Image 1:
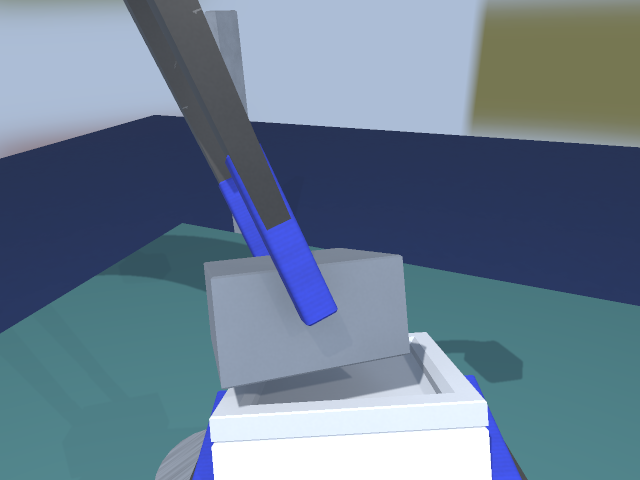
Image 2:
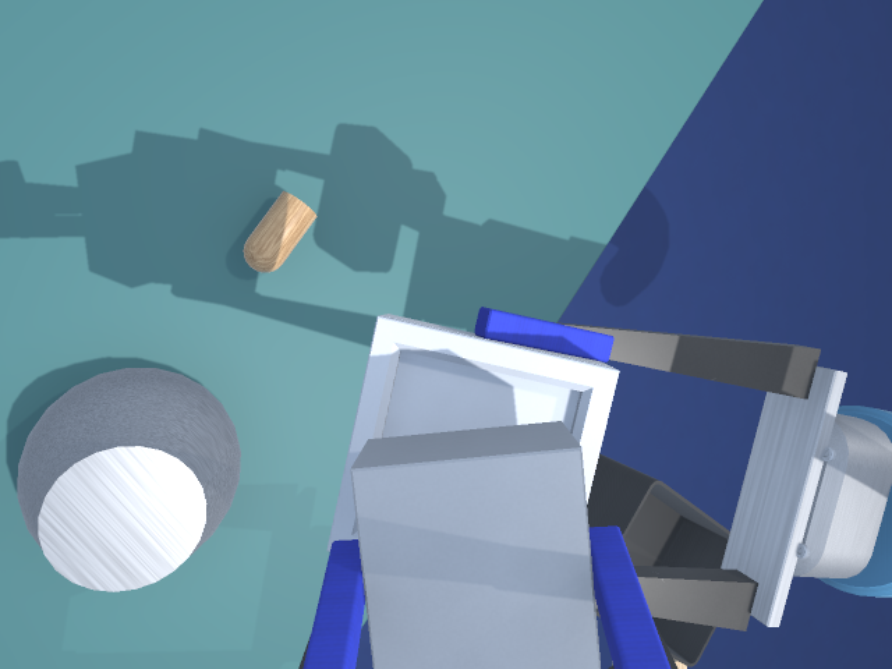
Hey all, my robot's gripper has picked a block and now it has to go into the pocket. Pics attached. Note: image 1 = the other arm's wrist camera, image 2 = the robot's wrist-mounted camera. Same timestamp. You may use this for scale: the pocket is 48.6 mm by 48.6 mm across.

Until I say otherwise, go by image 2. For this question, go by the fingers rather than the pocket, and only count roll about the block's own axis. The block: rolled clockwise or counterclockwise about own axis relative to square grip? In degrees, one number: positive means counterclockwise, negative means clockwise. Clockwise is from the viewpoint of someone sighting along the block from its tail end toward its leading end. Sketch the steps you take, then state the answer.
Across its leading end, its midline runs from (381, 531) to (567, 514)
Square in the fingers, that would run from (380, 528) to (567, 518)
So it's rolled about 2° counterclockwise
Answer: +2
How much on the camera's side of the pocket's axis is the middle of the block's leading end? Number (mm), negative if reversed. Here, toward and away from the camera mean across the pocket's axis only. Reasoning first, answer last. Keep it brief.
Image 2: leading end at (473, 523), pocket at (470, 462)
Image 1: leading end at (298, 346), pocket at (343, 364)
Let g be the gap along the axis, d the offset away from image 2's camera, and s the offset to the right in image 2
s ≈ 0.3 mm
In image 2 it looks 14.8 mm out along the axis: 0.27 g + 0.96 d = 14.8
In image 1 it looks 5.9 mm out along the axis: 0.95 g - 0.08 d - 0.3 s = 5.9
Solving: g = 7.4 mm, d = 13.3 mm
Answer: -13.3
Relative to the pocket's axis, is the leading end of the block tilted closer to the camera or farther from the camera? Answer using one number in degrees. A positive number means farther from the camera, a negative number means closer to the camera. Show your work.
If it were straight, the block would be seen about 21° from end-on
It's seen about 22° from end-on
Its tail end leans 22 - 21 = 1° farther from the camera, so its leading end points closer to the camera
Answer: -1
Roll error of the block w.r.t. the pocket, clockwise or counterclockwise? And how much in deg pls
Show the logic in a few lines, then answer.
Across its leading end, its midline runs from (381, 531) to (567, 514)
Matched to the pocket, that would run from (382, 502) to (565, 544)
So it's rolled about 18° counterclockwise
Answer: counterclockwise, 18 deg
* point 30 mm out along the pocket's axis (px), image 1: (336, 265)
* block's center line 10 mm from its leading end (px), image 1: (295, 312)
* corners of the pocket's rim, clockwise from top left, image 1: (274, 347), (409, 338), (444, 390), (247, 402)
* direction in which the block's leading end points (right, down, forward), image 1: [0.09, 1.00, 0.05]
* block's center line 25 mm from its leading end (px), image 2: (476, 569)
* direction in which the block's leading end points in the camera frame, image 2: [0.02, -0.08, 1.00]
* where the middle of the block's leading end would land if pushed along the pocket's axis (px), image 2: (473, 512)
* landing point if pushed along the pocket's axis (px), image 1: (300, 371)
